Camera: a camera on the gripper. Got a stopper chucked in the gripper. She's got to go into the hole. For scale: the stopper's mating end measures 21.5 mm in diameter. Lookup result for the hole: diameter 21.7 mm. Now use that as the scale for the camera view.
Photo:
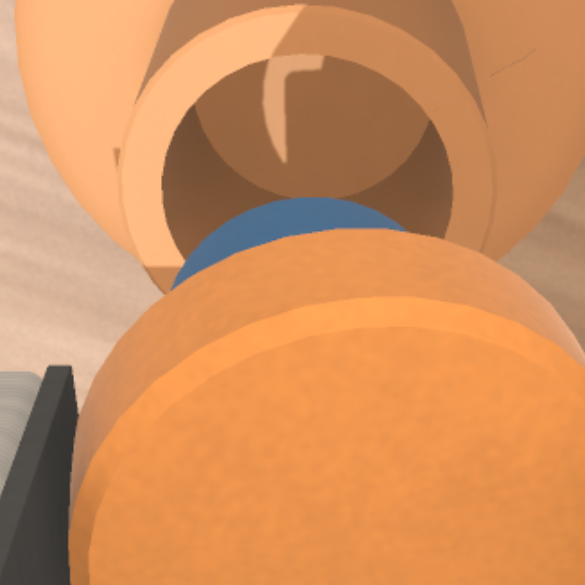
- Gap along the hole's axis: 14.1 mm
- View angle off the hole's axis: 24 degrees
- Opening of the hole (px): (307, 197)

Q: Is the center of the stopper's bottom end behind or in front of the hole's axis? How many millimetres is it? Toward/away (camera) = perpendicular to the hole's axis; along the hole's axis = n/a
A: Behind, 3.0 mm

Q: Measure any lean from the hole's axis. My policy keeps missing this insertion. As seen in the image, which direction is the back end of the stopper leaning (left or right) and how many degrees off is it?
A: Right, 8 degrees

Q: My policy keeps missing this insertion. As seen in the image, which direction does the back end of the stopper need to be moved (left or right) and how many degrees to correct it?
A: Left, 8 degrees
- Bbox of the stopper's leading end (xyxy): [163, 197, 443, 443]
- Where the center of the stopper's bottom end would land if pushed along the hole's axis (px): (310, 235)
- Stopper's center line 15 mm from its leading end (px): (337, 456)
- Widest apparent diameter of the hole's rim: 291 px
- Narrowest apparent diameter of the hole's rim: 268 px
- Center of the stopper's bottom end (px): (305, 327)
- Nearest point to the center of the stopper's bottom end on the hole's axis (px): (302, 287)
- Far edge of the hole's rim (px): (301, 324)
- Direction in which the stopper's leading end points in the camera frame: [-0.15, -0.56, 0.82]
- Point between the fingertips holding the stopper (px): (351, 490)
